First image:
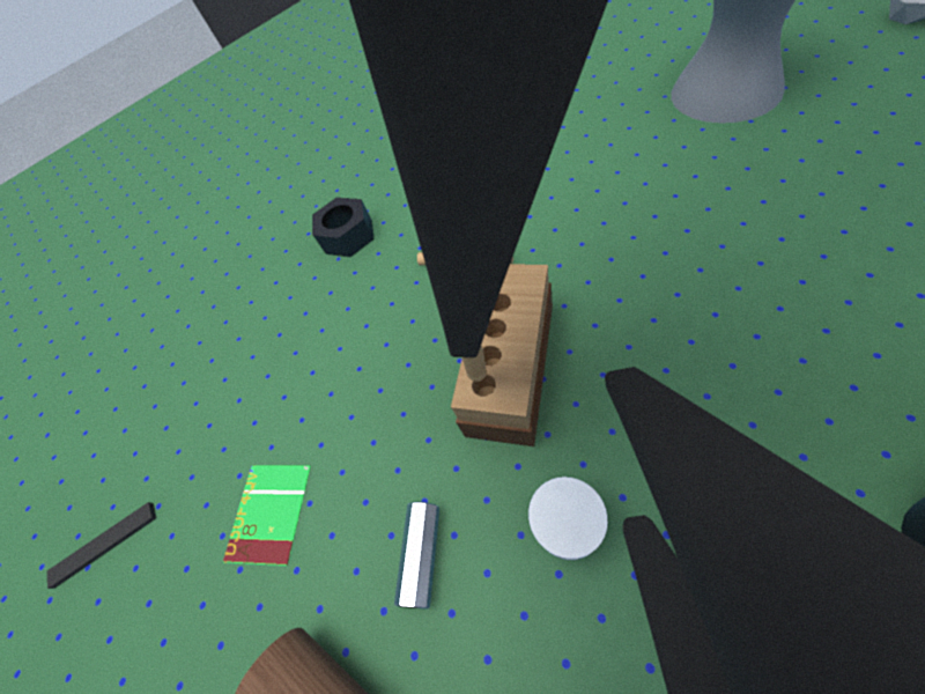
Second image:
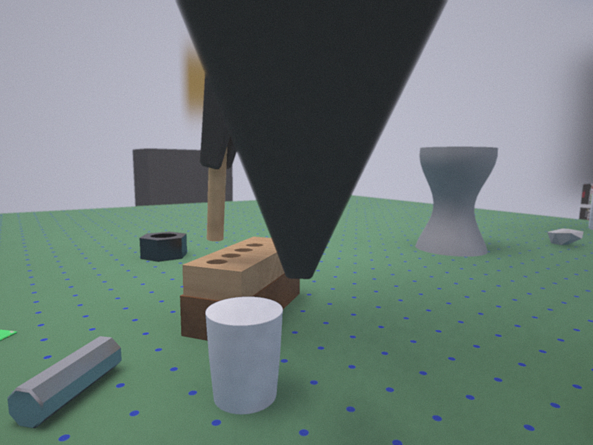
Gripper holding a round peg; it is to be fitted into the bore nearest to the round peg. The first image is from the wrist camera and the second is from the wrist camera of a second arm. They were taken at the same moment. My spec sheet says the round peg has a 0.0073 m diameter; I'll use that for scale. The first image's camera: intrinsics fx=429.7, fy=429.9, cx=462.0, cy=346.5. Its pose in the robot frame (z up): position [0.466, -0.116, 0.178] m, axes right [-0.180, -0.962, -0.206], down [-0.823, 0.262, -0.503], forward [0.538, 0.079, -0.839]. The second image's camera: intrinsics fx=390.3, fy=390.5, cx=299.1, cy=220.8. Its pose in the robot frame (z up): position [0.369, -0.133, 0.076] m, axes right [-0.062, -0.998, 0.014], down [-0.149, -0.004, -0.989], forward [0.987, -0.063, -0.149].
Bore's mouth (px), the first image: (483, 384)
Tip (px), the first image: (476, 371)
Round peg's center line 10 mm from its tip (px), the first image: (473, 360)
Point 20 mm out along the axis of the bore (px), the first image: (473, 359)
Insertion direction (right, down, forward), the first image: [0.21, 0.50, 0.84]
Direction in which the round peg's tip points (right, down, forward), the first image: [0.12, 0.44, 0.89]
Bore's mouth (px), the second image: (217, 261)
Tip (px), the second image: (215, 238)
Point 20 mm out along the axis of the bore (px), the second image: (216, 217)
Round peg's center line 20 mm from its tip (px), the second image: (216, 194)
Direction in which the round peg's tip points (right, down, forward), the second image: [-0.08, 0.97, 0.24]
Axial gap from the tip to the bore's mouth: 10.1 mm
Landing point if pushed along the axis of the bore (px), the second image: (215, 261)
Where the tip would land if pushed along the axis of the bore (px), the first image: (481, 384)
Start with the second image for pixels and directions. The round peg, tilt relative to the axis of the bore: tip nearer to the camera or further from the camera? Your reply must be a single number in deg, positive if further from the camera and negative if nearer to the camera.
+6.0
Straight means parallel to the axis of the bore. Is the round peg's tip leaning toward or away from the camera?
It's leaning away from the camera.
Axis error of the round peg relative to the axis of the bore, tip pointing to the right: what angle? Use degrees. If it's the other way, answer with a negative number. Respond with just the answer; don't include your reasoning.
-2.8
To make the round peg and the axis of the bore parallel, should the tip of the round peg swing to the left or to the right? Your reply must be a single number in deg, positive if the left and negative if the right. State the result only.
-2.8
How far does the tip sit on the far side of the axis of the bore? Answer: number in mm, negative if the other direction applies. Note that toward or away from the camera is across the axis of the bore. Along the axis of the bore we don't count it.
+0.7
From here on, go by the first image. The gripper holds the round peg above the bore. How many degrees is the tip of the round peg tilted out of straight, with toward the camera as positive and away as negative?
-5.9°
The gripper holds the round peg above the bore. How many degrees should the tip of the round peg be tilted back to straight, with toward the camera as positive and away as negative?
+5.9°
